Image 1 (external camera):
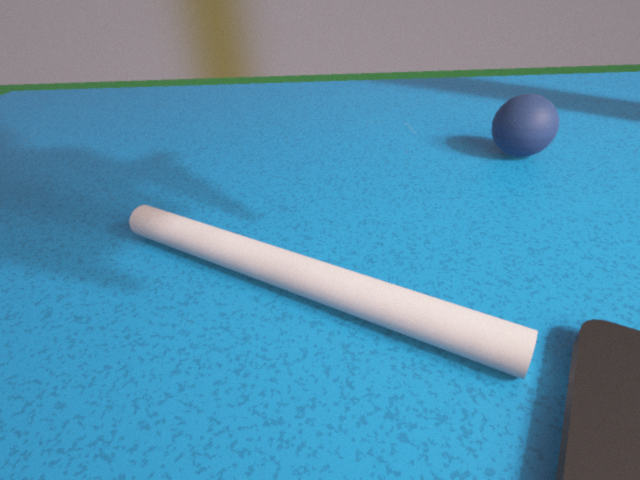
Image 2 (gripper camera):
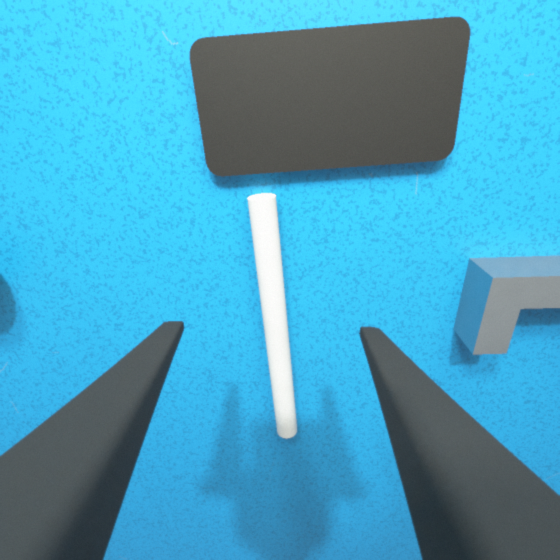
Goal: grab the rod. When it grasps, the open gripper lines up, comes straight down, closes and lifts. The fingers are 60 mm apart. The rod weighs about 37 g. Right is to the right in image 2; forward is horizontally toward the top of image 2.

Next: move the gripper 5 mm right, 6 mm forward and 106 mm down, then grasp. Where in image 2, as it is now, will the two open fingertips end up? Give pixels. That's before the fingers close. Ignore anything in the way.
(233, 217) and (333, 221)

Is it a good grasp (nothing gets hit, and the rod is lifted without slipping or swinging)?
Yes

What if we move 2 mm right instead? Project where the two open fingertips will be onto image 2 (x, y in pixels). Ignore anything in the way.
(189, 325) and (364, 330)

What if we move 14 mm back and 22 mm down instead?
(199, 323) and (344, 327)

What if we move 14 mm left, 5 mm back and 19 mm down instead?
(161, 309) and (312, 313)

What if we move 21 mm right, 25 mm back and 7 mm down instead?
(249, 368) and (402, 373)

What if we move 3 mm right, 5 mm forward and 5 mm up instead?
(188, 320) and (373, 326)

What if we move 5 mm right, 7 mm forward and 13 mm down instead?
(203, 289) and (366, 295)

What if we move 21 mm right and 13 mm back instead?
(247, 355) and (414, 360)
